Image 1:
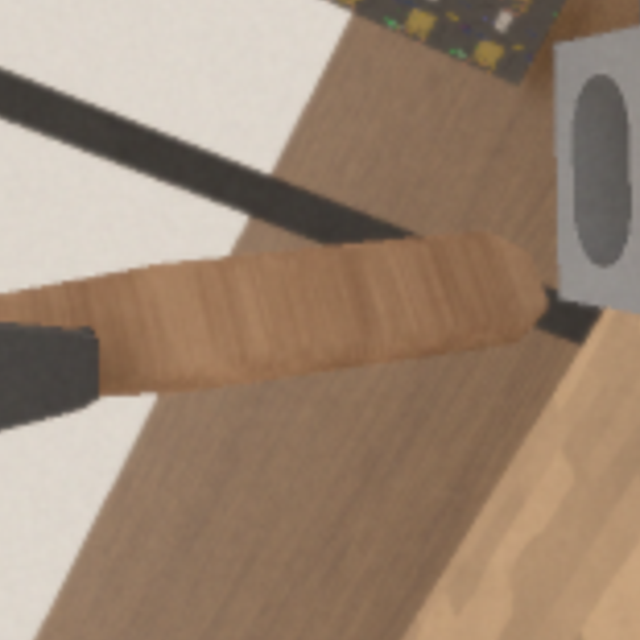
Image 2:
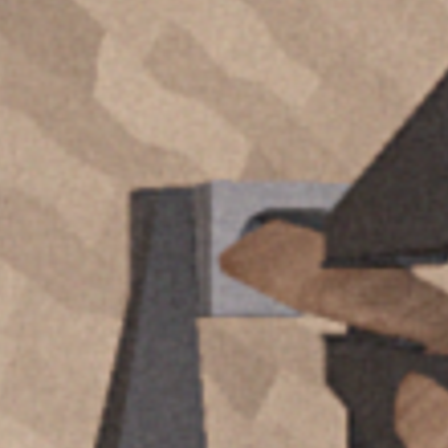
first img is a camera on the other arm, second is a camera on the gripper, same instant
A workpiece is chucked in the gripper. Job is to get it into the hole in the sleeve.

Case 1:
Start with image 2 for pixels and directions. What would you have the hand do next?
Tilt the workpiece's back end 7.5 degrees up in the image and 3.8 degrees away from the camera, pivoting on its leading end. Turn it 30.0 degrees clockwise, as seen from its back end. Move the workpiece 11.0 mm away from the camera. Then push it straight in.

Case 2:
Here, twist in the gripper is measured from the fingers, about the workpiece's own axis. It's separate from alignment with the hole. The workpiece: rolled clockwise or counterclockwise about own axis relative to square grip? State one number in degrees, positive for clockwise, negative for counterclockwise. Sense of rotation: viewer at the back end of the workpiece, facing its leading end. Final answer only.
-30.0
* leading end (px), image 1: [532, 282]
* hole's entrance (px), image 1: [600, 170]
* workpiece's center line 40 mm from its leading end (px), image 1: [138, 330]
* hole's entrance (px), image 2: [298, 248]
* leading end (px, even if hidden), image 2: [247, 246]
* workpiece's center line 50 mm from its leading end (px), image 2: [372, 295]
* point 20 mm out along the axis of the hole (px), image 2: [351, 244]
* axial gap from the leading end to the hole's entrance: 7.8 mm
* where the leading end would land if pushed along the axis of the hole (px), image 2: [230, 247]
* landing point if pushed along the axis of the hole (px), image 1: [602, 278]

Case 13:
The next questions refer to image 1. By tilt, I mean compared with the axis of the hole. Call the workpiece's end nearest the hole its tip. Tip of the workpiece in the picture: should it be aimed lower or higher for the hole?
lower

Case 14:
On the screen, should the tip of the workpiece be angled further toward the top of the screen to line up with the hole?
No
